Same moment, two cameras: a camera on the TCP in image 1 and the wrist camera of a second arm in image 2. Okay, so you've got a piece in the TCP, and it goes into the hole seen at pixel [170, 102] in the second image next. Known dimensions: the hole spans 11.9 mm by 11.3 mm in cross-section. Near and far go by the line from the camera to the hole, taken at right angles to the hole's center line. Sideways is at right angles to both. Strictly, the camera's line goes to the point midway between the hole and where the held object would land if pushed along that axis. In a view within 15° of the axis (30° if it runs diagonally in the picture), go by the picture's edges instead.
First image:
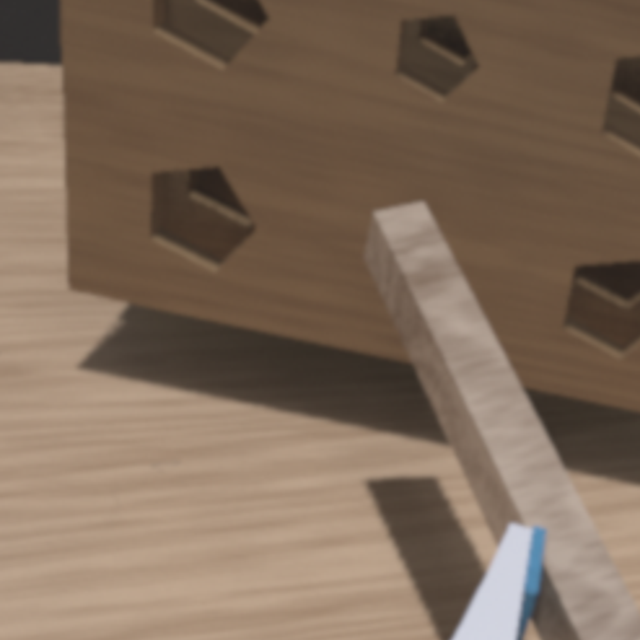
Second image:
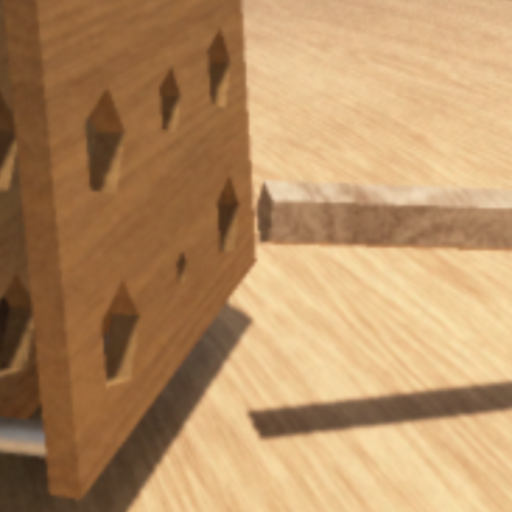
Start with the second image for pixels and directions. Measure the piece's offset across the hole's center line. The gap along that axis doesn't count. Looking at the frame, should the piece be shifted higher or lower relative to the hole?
Higher

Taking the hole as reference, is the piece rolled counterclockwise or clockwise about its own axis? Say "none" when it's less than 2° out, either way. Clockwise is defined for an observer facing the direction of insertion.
Clockwise

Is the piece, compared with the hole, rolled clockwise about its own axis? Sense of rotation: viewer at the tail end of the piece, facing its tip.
Yes

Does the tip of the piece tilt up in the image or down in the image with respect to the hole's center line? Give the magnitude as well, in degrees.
Up, 1.3°

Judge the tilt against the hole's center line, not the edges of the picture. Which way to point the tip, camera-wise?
Away from the camera.

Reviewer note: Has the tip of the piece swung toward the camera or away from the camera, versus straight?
The tip has swung 28.8° toward the camera.

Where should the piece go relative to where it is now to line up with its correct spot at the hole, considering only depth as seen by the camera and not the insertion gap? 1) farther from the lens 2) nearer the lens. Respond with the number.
2
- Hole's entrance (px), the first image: (434, 56)
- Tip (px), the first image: (402, 236)
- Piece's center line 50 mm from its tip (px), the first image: (523, 480)
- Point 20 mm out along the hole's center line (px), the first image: (408, 99)
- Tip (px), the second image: (264, 214)
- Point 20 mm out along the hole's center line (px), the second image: (283, 101)
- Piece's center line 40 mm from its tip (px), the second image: (484, 221)
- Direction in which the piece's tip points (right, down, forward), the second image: [-0.99, -0.04, -0.11]
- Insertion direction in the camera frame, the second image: [-0.93, 0.00, 0.38]
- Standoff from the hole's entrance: 15.5 mm
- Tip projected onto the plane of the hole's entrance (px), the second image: (179, 211)
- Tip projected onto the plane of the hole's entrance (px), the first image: (421, 196)
